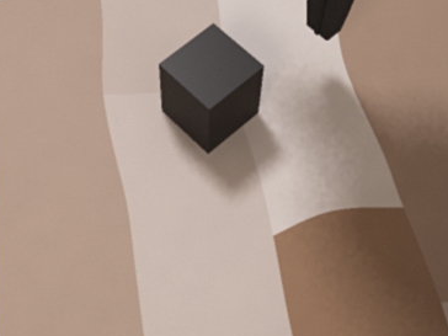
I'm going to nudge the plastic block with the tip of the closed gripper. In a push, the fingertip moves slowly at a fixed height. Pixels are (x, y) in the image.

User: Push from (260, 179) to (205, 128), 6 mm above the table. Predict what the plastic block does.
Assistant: It slides, and turns clockwise by about 25° (seen from above).
